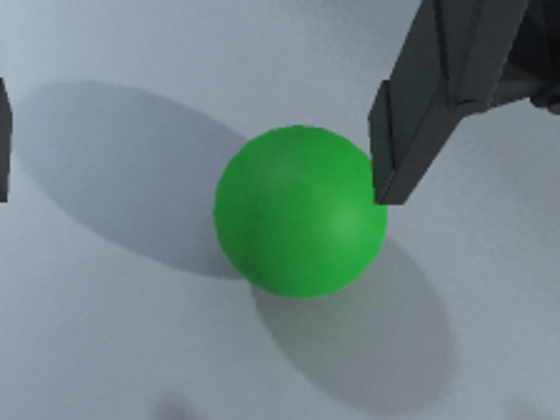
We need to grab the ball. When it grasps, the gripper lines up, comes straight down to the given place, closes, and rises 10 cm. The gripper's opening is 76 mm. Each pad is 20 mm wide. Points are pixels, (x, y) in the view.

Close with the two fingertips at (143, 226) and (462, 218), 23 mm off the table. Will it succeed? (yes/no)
yes
